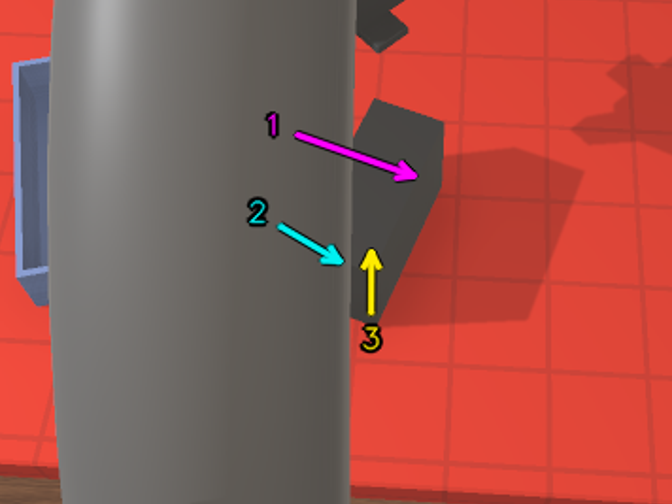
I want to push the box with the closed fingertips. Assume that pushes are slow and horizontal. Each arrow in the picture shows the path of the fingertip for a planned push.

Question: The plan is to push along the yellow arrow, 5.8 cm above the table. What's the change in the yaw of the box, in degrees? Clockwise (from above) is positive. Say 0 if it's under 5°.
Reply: 0

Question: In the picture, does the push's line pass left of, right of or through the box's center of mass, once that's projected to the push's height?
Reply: Through it

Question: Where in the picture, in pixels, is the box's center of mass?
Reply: [375, 212]

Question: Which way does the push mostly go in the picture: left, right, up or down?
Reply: up

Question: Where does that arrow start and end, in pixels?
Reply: From [371, 312] to [371, 252]
